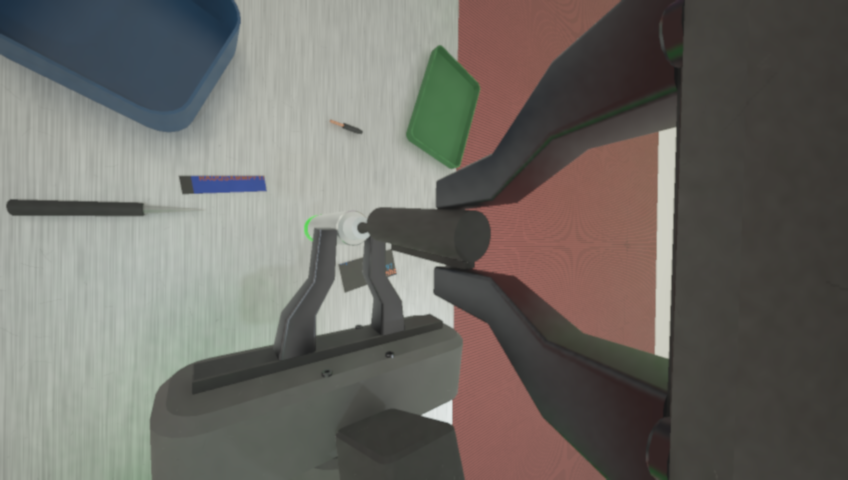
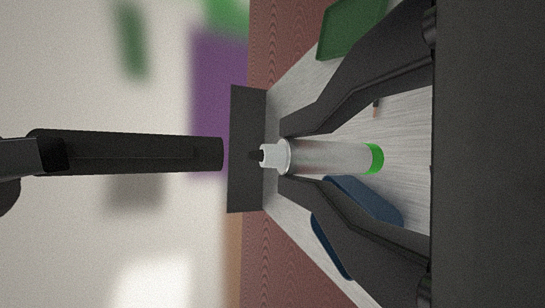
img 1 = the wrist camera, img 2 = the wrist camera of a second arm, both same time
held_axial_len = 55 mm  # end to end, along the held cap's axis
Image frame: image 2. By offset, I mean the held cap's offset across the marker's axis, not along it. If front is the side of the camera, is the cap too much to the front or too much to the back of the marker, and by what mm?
Too much to the back, 1 mm.
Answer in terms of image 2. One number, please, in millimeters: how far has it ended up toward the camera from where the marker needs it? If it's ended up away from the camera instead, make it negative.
-1 mm
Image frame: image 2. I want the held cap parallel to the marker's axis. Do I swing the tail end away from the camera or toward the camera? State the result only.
away
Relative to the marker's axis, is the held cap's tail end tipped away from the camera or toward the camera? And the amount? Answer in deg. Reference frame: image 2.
toward, 5°
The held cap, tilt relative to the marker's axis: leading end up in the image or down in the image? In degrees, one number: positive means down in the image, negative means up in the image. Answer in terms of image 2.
-1
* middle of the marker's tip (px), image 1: (368, 227)
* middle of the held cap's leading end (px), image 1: (381, 224)
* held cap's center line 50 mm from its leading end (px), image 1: (460, 234)
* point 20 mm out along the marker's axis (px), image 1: (390, 227)
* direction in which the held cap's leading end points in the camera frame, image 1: [-0.60, -0.11, 0.80]
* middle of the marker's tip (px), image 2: (248, 155)
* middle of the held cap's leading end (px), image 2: (220, 154)
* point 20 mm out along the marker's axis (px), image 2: (201, 154)
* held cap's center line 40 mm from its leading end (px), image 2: (104, 153)
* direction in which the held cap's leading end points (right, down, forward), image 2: [0.90, 0.01, 0.43]
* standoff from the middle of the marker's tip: 0.012 m
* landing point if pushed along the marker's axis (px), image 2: (247, 154)
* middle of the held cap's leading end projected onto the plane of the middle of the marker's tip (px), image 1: (369, 224)
